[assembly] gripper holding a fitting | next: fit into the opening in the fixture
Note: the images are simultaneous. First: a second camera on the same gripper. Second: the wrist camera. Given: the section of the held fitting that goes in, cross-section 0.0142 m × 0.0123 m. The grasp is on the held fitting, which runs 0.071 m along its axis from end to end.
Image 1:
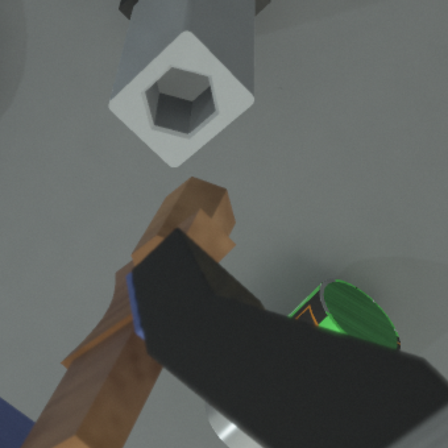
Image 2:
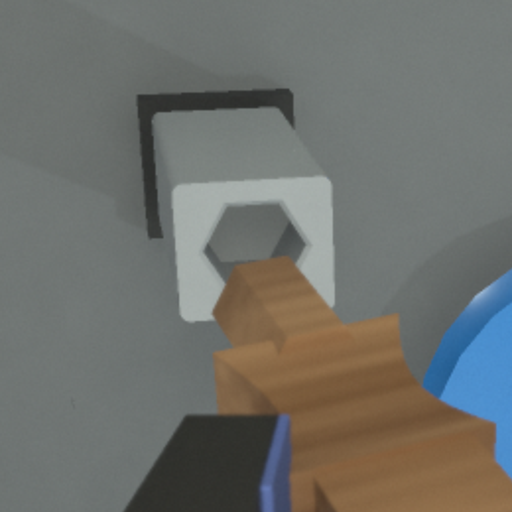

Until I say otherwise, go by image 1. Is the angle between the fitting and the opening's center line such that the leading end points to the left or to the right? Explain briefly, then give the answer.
Leading end at [201, 207]
50 mm back along its center line: [108, 376]
If it were straight, that would be at [187, 382]
The difference has a component of 79.5 px to the left
At about 6.48 px/mm, that's 79.5 / 6.48 = 12.3 mm
Its tail end leans asin(12.3 / 50) = 14° that way, so its leading end points to the right
=> Right
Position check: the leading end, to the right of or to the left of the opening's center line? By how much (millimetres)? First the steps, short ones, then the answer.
Leading end at [201, 207], opening at [180, 103]
Gap along the axis ≈ 41.3 mm
Pushed straight in, it lands at [210, 108]
Its miss has a component of 30.2 px to the right
Scale that way ≈ 4.52 px/mm
Offset = 30.2 / 4.52 = 6.7 mm
=> Right, 6.7 mm
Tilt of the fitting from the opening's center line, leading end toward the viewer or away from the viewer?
Toward
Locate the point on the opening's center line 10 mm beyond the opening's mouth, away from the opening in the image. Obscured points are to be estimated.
[177, 124]
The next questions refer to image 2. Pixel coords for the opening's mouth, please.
[255, 249]
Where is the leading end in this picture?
[262, 300]
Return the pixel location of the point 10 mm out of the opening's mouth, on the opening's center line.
[263, 268]
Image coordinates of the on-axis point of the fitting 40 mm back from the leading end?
[381, 463]
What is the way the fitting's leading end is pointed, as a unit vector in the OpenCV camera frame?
[-0.42, -0.48, 0.77]
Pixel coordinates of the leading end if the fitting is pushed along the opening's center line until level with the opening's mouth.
[229, 217]
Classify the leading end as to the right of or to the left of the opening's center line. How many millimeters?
Left, 1.8 mm
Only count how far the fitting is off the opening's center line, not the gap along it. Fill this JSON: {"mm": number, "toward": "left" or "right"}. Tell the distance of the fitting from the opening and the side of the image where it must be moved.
{"mm": 1.8, "toward": "right"}
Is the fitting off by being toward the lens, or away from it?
Toward the lens, 6.5 mm.
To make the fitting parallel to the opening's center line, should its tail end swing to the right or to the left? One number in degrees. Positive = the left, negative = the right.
+8
